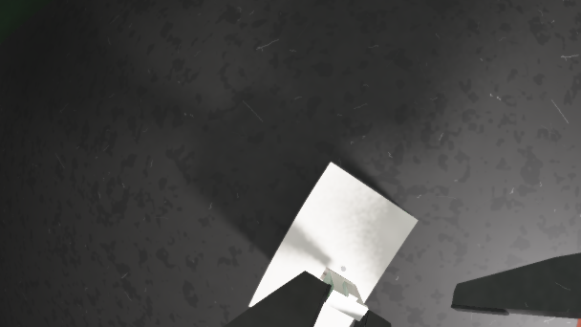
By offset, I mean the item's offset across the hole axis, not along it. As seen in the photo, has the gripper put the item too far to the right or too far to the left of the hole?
It has put it too far to the right.
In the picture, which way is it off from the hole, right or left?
right
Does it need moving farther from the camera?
Yes.
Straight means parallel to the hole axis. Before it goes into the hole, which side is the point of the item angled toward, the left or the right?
It's angled toward the left.
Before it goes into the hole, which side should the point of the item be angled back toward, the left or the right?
It should be angled back toward the right.
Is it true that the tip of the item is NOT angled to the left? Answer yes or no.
no
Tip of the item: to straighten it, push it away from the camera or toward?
Away
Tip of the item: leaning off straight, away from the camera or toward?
Toward
